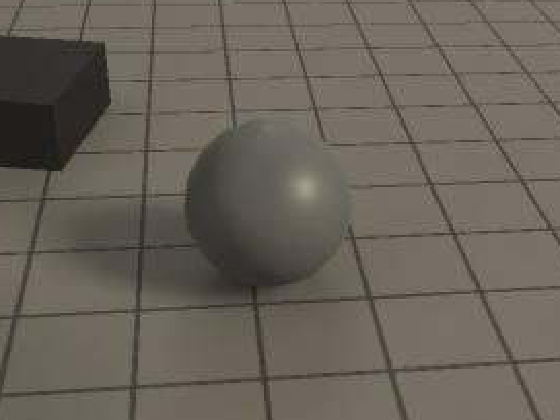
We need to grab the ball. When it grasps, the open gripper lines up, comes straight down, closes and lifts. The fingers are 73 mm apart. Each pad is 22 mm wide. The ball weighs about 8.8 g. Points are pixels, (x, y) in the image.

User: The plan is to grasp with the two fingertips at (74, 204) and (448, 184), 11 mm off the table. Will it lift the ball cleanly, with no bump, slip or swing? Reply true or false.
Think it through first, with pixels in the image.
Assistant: Way in: clear.
The fingers overlap it by 19 mm from their tips.
Width at the pads: 29 mm
Once gripped, the pads press on it head-on.
Weight: about 8.8 g
Center of mass: (268, 203), 8 mm horizontally from the middle of where it's gripped
The pads can hold that.
Answer: true
